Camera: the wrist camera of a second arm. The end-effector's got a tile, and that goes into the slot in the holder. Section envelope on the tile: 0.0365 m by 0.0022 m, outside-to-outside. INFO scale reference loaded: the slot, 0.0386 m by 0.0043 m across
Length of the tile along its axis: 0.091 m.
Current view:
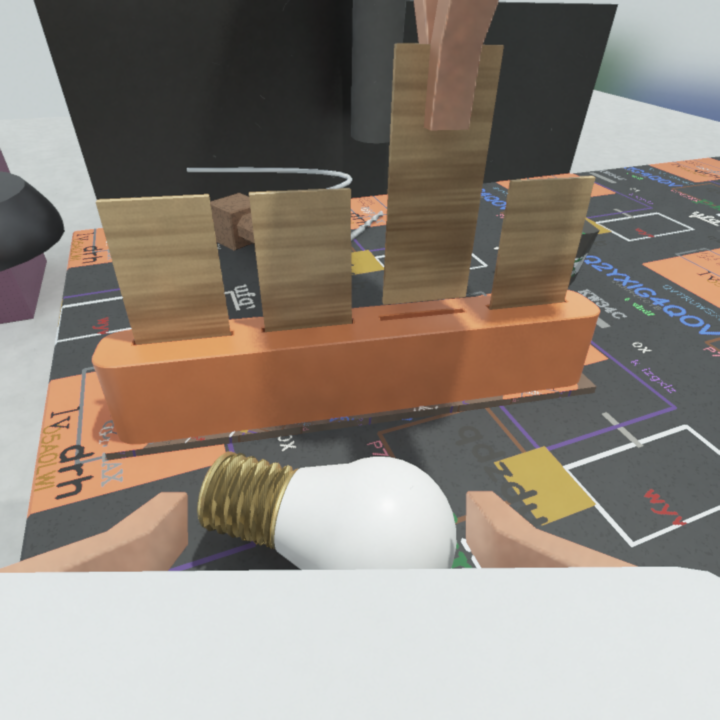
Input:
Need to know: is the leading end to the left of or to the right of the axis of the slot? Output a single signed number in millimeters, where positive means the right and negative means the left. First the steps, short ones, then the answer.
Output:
Leading end at [424, 299], slot at [422, 313]
Gap along the axis ≈ 8.0 mm
Pushed straight in, it lands at [423, 316]
Its miss has a component of 0.7 px to the right
Scale that way ≈ 2.31 px/mm
Offset = 0.7 / 2.31 = 0.3 mm
=> 0.3
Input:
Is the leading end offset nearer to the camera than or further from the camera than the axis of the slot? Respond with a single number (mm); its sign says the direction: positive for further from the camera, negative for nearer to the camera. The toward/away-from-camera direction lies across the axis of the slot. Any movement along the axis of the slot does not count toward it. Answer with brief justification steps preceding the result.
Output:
Leading end at [424, 299], slot at [422, 313]
Gap along the axis ≈ 8.0 mm
Pushed straight in, it lands at [423, 316]
Its miss has a component of 2.8 px nearer to the camera
Scale that way ≈ 1.04 px/mm
Offset = 2.8 / 1.04 = 2.7 mm
=> -2.7
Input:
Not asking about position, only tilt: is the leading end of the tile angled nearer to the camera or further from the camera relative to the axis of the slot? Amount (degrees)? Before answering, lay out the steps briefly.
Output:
If it were straight, the tile would be seen about 65° from end-on
It's seen about 64° from end-on
Its rear end leans 65 - 64 = 1° nearer to the camera, so its leading end points further from the camera
=> Further, 1 degree
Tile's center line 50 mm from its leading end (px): [436, 177]
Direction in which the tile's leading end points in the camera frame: [-0.02, 0.83, 0.56]
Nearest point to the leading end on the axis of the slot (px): [424, 297]
